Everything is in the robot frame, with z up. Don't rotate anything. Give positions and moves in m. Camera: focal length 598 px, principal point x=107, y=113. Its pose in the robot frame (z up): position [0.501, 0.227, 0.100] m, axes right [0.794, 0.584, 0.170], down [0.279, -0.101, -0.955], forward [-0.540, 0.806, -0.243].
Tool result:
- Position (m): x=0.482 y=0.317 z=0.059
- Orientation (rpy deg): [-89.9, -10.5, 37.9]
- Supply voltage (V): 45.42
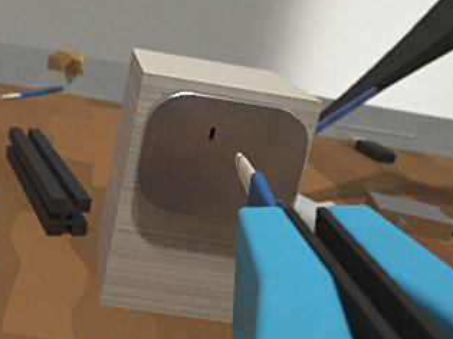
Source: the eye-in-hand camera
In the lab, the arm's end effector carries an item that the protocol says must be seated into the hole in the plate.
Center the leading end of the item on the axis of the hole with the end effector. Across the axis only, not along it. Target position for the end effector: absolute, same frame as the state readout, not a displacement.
x=0.482 y=0.317 z=0.056
